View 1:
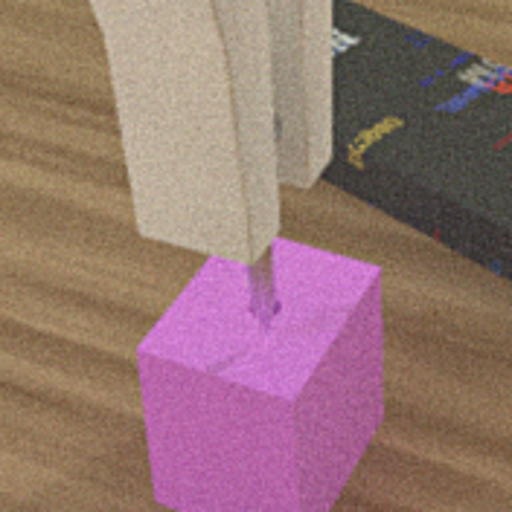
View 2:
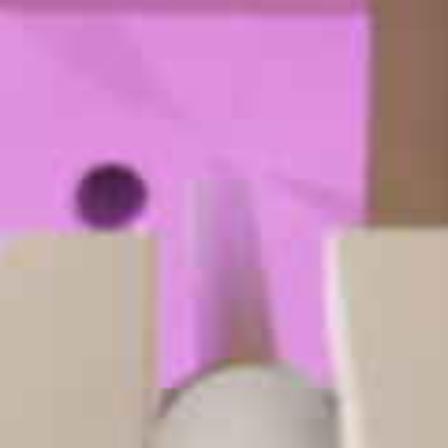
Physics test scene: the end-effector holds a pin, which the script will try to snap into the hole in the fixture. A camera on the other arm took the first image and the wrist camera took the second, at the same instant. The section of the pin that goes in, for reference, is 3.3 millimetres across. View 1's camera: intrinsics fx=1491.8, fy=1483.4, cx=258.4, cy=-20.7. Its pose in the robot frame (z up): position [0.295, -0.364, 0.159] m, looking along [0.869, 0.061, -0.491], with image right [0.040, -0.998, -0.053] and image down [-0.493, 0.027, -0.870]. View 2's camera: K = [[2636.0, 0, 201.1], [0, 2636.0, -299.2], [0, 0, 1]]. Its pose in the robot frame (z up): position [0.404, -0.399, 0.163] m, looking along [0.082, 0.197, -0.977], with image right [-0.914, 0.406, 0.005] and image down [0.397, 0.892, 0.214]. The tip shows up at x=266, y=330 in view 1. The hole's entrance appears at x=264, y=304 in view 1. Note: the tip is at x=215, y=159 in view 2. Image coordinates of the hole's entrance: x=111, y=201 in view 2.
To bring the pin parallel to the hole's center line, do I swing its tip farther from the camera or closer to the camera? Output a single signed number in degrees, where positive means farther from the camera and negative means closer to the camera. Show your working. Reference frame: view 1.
If it were straight, the pin would be seen about 47° from end-on
It's seen about 46° from end-on
Its rear end leans 47 - 46 = 1° closer to the camera, so its tip points farther from the camera
So: -1
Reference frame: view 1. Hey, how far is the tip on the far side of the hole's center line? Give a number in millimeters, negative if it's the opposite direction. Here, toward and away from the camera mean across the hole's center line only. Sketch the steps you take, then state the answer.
View 1: tip at x=266, y=330, hole at x=264, y=304
View 2: tip at x=215, y=159, hole at x=111, y=201
Let g be the gap along the axis, d the offset away from view 1's camera, and s the offset to the right in view 1
s ≈ -0.1 mm
In view 1 it looks -2.9 mm out along the axis: 0.75 g + 0.67 d = -2.9
In view 2 it looks 4.9 mm across the axis (right is positive): -0.84 d - 0.54 s = 4.9
Solving: g = 1.3 mm, d = -5.8 mm
So: -5.8
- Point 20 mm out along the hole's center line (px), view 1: x=255, y=167
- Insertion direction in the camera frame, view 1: [0.05, 0.87, 0.49]
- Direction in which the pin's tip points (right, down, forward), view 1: [0.07, 0.85, 0.52]
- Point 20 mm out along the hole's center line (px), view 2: x=98, y=390
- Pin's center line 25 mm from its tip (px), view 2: x=243, y=403
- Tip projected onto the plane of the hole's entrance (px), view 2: x=215, y=149
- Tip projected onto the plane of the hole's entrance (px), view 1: x=266, y=339
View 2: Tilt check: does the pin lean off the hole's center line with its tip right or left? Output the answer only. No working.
Left
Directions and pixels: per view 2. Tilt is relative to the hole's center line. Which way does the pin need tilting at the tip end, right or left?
Right
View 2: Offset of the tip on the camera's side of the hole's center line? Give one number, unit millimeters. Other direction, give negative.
2.9
